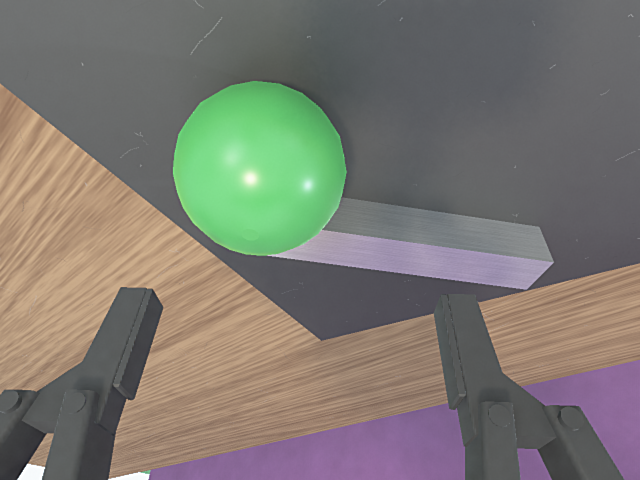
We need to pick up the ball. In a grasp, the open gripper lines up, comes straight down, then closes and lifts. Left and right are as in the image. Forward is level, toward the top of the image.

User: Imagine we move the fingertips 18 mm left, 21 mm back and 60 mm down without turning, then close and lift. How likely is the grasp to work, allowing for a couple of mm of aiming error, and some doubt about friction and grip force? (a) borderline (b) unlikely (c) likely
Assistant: a

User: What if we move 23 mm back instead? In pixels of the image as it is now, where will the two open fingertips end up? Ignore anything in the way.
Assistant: (180, 336) and (421, 341)

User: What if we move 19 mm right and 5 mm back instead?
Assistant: (227, 309) and (497, 315)

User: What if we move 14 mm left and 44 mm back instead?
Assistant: (158, 361) and (372, 367)

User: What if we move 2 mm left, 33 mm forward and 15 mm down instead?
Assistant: (128, 172) and (446, 176)

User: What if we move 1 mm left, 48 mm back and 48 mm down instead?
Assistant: (220, 263) and (395, 266)

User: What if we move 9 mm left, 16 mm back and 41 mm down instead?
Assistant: (178, 227) and (386, 230)

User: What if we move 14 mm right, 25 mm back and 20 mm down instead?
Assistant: (233, 290) and (452, 294)

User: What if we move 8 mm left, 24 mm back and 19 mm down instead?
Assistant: (172, 286) and (391, 290)
